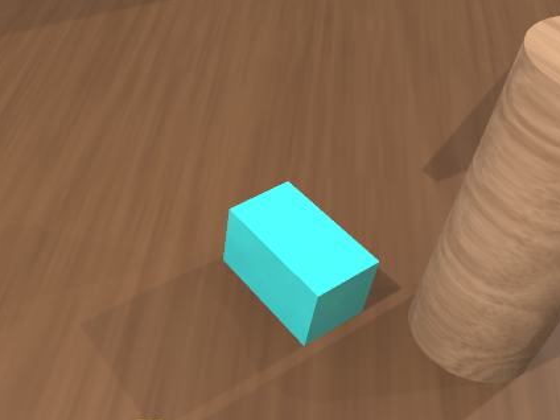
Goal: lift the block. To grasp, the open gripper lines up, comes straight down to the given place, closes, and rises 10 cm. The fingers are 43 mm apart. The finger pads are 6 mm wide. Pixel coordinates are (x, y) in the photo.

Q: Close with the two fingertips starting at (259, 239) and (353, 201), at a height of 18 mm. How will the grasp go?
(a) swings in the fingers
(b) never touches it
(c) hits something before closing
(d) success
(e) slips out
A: c
